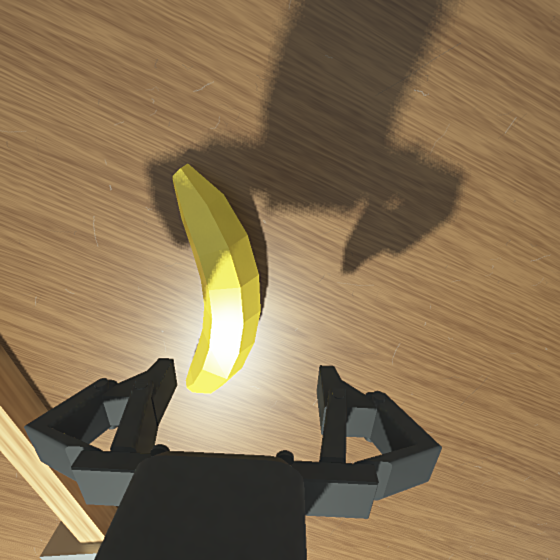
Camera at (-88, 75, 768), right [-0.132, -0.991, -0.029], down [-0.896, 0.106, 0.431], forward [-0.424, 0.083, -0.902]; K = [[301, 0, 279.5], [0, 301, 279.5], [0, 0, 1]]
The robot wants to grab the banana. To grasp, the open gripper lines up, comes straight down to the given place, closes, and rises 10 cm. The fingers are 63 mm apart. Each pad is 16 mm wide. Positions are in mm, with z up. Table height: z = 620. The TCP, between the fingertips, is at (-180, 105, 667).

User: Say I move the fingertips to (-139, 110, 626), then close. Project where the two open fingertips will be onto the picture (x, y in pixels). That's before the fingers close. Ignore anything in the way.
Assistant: (170, 254) and (294, 259)

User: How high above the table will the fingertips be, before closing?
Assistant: 6 mm

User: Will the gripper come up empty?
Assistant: No.

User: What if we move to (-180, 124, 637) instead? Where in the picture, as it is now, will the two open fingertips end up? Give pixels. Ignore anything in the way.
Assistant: (159, 336) and (277, 342)

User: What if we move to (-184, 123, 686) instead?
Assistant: (118, 418) and (277, 426)

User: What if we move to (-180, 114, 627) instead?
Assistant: (183, 324) and (295, 329)

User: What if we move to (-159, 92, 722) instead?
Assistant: (125, 460) and (383, 473)

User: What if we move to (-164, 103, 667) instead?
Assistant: (169, 341) and (319, 348)
